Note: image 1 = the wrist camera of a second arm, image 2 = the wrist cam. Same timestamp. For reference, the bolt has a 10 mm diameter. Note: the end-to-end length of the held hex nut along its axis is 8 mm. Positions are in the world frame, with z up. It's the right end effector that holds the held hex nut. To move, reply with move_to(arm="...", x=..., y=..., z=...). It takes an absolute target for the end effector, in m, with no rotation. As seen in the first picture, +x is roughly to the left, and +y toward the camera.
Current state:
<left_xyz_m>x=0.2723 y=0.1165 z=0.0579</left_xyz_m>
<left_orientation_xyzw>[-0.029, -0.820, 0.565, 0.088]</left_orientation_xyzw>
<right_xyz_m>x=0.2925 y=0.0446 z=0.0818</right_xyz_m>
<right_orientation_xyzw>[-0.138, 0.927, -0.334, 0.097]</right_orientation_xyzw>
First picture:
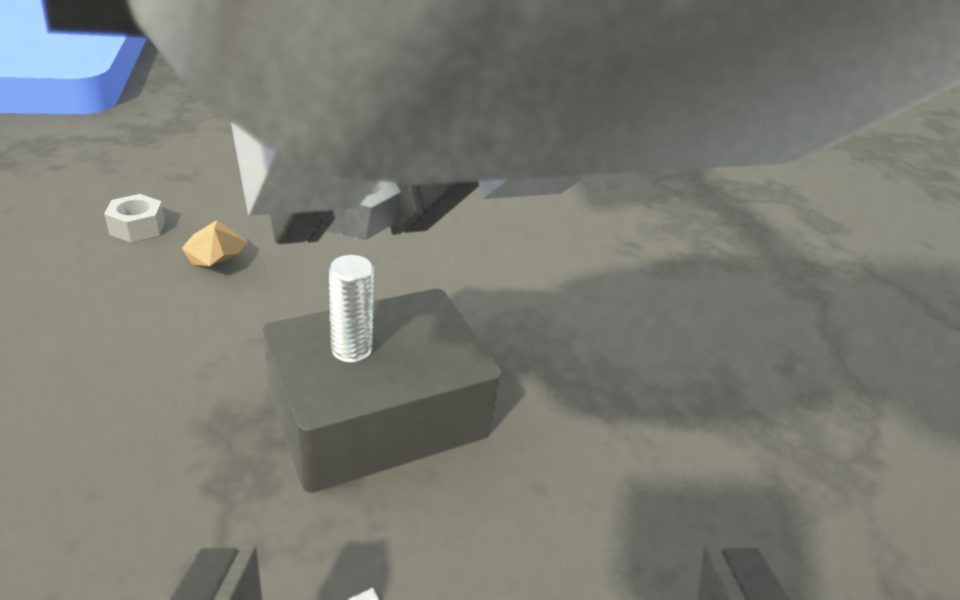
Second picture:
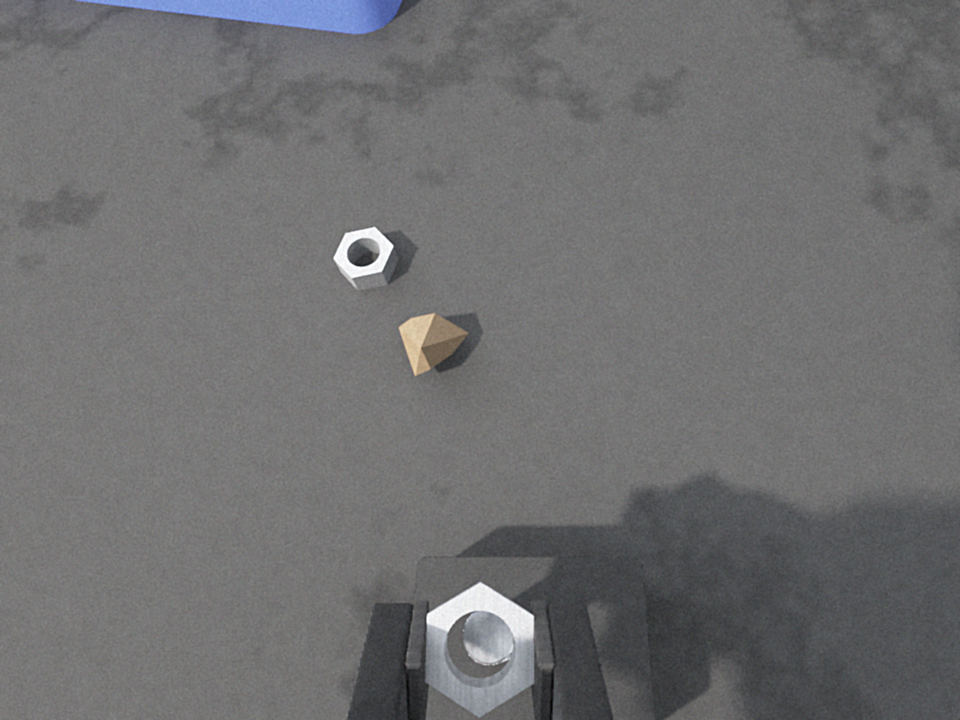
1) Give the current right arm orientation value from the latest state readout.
[-0.138, 0.927, -0.334, 0.097]
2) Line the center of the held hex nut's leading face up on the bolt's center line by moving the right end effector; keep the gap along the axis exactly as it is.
move_to(arm="right", x=0.2925, y=0.0434, z=0.0818)
